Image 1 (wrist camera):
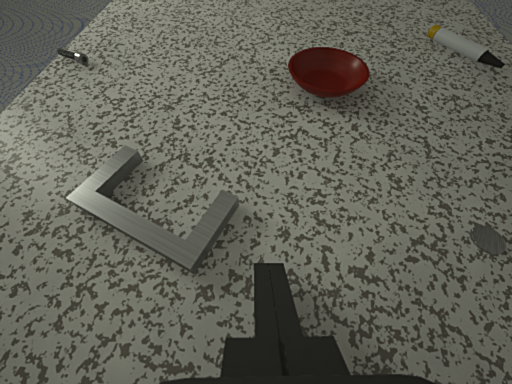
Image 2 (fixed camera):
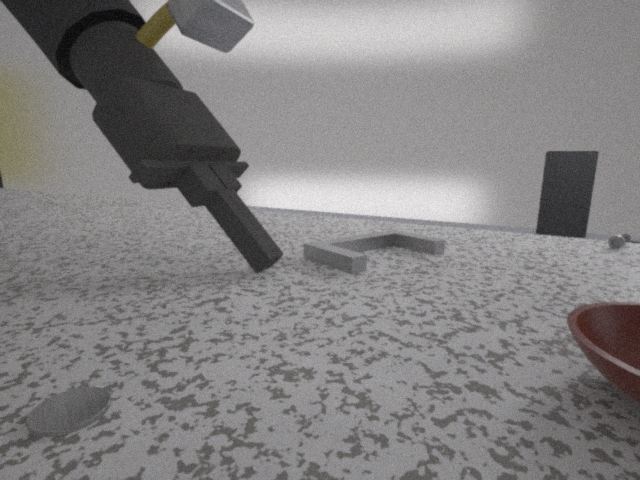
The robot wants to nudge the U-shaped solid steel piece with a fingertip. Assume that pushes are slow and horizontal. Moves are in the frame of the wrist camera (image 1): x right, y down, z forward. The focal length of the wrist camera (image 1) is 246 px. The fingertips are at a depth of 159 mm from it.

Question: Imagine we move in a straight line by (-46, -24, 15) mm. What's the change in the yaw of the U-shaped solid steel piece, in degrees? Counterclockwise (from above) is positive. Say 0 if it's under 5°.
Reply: 0

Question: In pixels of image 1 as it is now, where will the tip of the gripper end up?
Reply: (201, 233)

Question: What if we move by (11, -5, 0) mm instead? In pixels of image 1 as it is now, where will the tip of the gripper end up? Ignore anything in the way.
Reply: (284, 266)

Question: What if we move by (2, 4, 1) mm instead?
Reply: (271, 280)

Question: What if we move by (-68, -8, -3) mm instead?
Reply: (160, 263)
